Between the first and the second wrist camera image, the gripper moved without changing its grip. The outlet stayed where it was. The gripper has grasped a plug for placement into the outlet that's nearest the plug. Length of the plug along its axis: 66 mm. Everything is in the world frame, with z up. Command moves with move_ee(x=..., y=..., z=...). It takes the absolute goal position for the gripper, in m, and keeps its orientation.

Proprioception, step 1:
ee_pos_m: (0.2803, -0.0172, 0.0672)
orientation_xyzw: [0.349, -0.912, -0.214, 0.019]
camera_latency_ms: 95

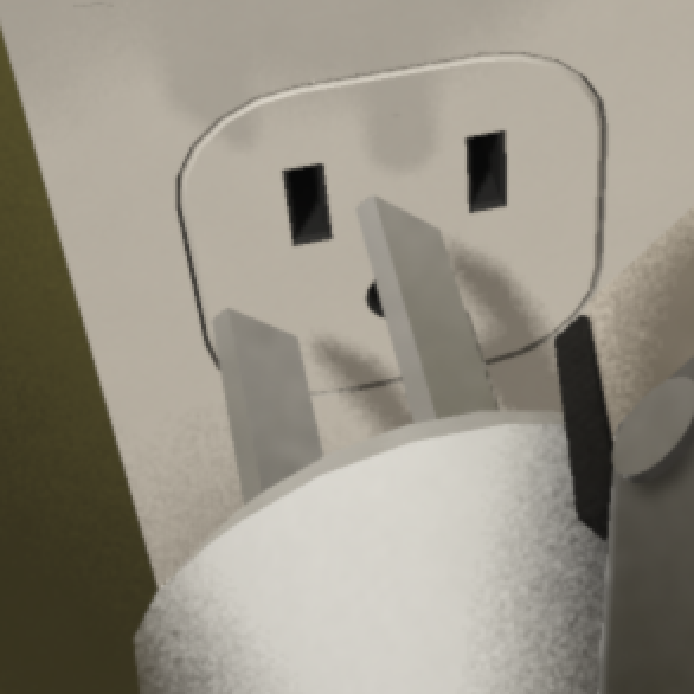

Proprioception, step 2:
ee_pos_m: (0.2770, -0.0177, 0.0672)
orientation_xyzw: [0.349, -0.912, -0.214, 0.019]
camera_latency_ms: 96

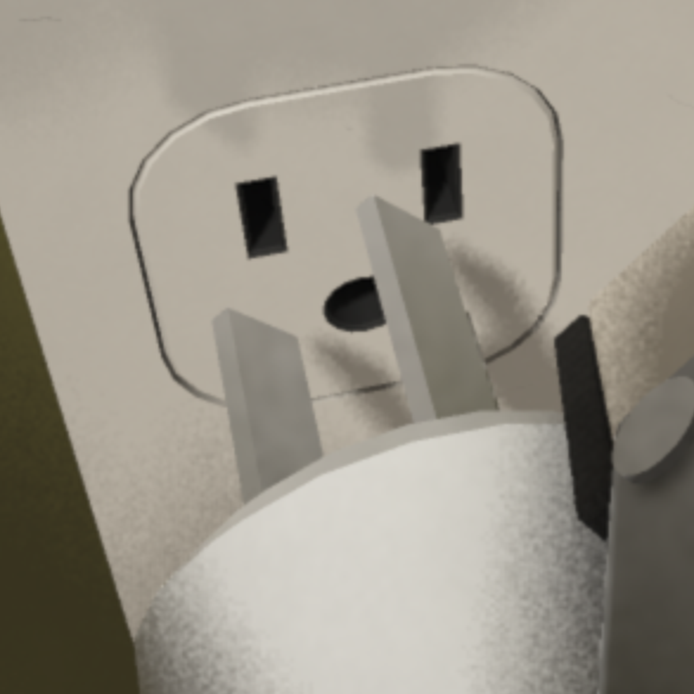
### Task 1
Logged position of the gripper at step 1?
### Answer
(0.2803, -0.0172, 0.0672)
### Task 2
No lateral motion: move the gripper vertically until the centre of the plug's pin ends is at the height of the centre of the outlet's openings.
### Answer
move_ee(x=0.2770, y=-0.0177, z=0.0585)
